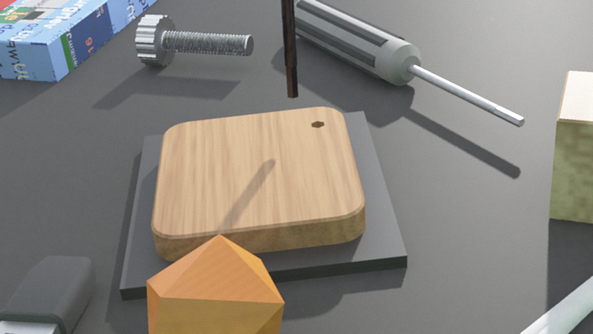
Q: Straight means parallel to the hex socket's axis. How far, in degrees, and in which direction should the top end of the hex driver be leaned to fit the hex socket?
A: 2° to the left
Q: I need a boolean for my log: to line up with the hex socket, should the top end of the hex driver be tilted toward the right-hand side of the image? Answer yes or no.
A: no
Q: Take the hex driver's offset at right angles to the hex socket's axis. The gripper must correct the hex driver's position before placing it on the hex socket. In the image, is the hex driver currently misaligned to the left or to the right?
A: To the left
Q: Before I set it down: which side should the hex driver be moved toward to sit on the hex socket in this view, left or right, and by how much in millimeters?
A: Right, 6 millimeters
